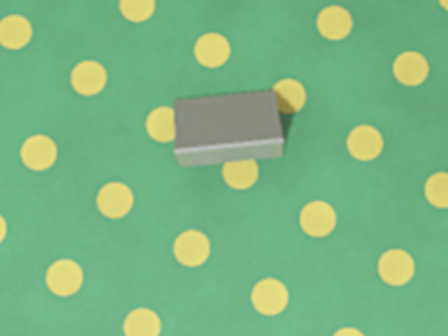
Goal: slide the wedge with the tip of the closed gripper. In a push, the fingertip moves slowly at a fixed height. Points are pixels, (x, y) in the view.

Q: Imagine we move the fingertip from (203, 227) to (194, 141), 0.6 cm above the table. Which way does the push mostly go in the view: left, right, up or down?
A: up

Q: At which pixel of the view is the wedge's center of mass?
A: (227, 133)

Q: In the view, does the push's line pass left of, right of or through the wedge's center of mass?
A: Left of it

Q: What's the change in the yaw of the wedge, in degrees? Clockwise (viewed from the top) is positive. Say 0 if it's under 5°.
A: 34
